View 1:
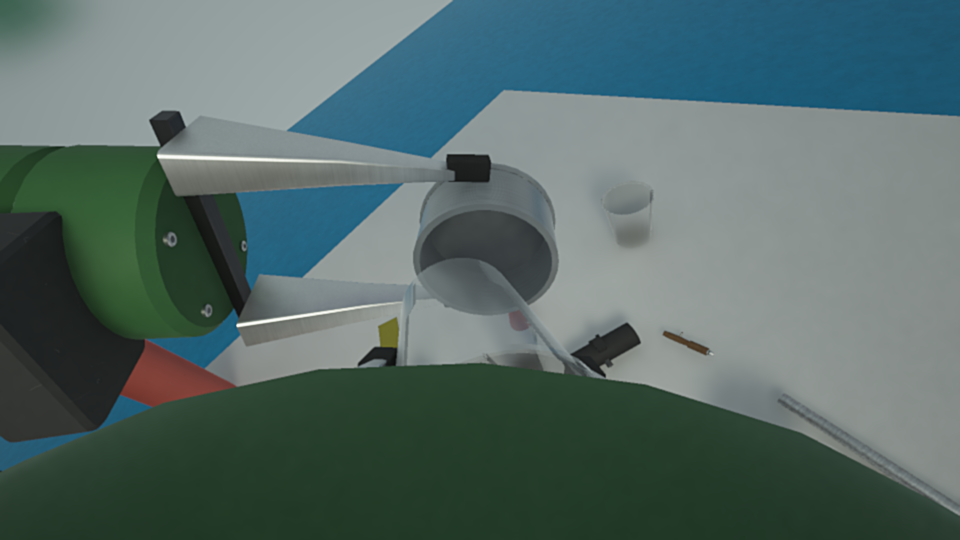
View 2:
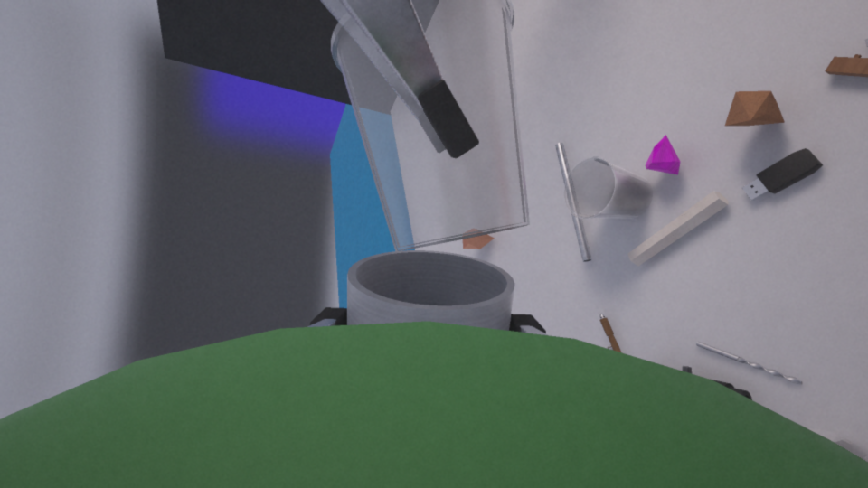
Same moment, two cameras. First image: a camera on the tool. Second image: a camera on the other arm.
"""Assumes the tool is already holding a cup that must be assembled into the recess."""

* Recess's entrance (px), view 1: [485, 266]
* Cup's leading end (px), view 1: [458, 308]
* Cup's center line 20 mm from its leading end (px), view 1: [467, 338]
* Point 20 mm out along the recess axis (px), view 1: [483, 301]
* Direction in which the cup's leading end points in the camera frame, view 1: [-0.21, -0.44, 0.87]
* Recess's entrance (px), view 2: [431, 273]
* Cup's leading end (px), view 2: [461, 237]
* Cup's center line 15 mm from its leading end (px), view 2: [452, 192]
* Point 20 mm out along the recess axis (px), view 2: [435, 219]
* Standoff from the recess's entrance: 16.4 mm
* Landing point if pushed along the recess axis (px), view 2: [457, 285]
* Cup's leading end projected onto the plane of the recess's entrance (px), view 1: [461, 280]

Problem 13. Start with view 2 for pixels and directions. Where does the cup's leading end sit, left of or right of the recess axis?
Right

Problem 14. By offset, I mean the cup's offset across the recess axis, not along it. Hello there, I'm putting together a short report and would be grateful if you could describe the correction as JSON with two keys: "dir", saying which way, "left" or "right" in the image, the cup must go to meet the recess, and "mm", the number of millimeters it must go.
{"dir": "left", "mm": 9.2}

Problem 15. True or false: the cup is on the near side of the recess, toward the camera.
True

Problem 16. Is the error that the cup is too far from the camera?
No

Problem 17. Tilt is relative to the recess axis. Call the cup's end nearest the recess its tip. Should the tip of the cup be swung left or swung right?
It should be swung left.

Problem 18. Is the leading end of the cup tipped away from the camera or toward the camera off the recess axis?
Toward

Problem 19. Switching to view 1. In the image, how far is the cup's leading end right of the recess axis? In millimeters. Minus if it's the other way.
-9.6
